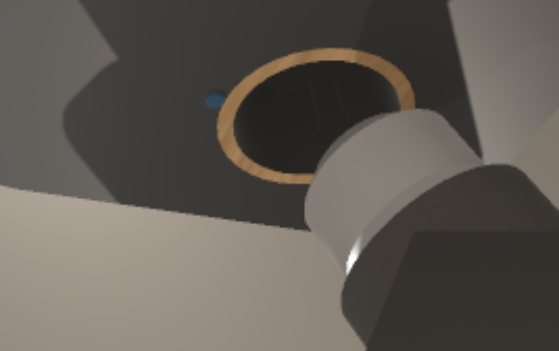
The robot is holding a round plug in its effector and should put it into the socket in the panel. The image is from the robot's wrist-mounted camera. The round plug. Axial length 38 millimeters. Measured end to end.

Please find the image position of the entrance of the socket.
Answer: (318, 120)
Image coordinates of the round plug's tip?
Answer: (365, 158)
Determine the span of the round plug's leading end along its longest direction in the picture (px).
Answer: 119
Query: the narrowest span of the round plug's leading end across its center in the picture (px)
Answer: 64
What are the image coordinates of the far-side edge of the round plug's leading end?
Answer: (371, 191)
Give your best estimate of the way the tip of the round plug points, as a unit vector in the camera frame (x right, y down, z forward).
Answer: [-0.57, -0.66, 0.49]
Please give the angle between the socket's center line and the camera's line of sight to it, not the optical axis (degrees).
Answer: 49
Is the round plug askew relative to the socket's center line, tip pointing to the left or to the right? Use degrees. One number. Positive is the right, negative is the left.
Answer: -21
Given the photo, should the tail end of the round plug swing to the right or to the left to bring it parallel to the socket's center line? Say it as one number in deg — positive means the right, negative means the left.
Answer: -21
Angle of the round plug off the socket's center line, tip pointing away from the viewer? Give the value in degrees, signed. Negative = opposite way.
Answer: -3
